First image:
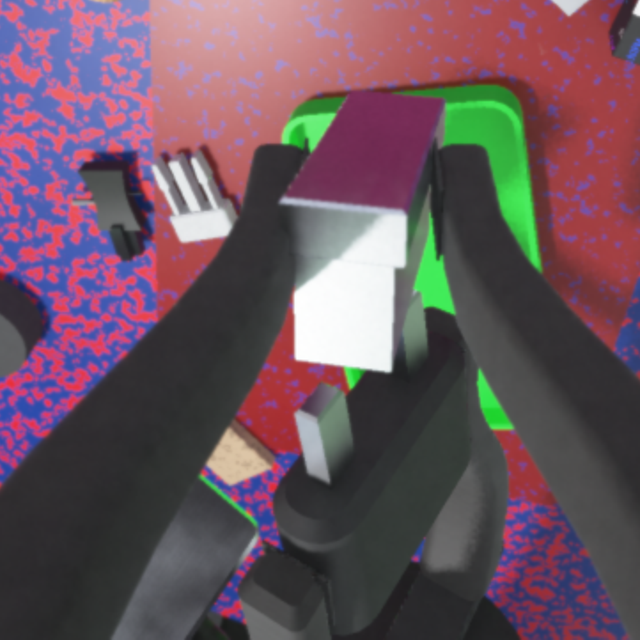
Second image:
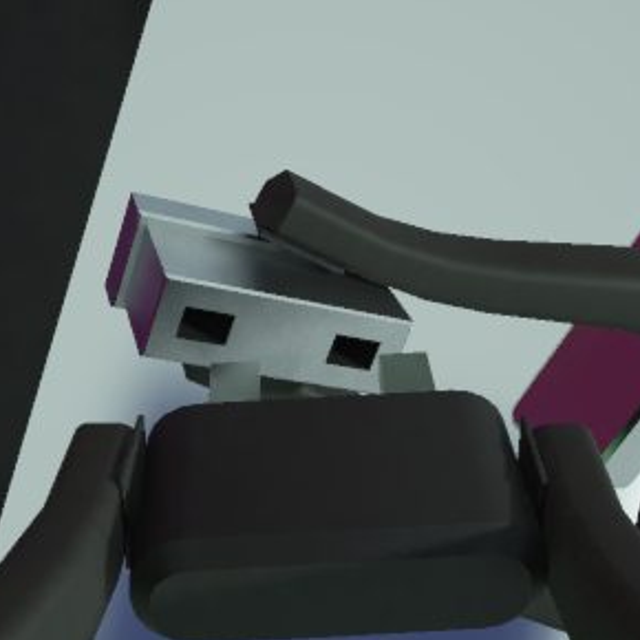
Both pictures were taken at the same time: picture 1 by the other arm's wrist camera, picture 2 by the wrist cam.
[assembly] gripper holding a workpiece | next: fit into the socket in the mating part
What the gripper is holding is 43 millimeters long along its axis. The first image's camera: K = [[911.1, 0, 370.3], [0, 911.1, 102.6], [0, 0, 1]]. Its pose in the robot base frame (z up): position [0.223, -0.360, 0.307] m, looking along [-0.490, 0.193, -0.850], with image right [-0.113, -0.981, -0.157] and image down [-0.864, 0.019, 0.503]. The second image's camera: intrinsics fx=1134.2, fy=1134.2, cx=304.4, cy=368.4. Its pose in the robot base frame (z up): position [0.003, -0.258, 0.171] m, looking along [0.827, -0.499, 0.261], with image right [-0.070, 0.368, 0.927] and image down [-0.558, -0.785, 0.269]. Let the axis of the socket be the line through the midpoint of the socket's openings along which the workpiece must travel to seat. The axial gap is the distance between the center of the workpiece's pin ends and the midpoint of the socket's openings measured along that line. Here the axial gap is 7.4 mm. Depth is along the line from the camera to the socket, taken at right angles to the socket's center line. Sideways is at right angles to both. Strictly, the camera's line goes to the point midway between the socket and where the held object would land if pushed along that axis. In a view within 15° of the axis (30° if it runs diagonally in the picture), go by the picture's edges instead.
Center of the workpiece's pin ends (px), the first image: [362, 346]
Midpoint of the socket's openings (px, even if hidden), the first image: [370, 291]
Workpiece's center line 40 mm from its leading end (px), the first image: [388, 512]
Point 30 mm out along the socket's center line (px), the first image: [366, 454]
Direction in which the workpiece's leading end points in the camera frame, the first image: [-0.11, -0.85, -0.52]
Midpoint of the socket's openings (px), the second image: [281, 339]
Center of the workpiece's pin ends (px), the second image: [318, 368]
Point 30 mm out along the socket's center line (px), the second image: [346, 467]
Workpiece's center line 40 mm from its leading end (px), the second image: [339, 578]
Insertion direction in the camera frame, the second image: [-0.27, -0.51, 0.82]
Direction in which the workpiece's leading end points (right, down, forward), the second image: [-0.04, -0.54, 0.84]
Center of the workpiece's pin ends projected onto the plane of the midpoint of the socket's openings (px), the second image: [304, 340]
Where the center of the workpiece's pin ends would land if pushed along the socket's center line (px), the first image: [362, 302]

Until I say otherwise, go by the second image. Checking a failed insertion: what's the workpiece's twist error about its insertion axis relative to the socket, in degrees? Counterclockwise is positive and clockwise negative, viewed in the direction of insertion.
22°

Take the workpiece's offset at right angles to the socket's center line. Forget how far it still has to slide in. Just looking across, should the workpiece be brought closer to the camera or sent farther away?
closer

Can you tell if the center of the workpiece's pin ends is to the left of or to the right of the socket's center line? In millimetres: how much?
Right, 2.7 mm

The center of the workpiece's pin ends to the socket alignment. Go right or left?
Left

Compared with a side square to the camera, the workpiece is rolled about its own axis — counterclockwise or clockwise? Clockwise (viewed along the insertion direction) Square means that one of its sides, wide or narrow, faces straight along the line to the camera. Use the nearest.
Clockwise

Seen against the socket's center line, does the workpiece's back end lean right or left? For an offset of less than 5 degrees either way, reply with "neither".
Left

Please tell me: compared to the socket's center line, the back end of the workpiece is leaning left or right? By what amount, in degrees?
Left, 12 degrees

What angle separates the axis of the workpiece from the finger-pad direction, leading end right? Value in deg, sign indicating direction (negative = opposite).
-4
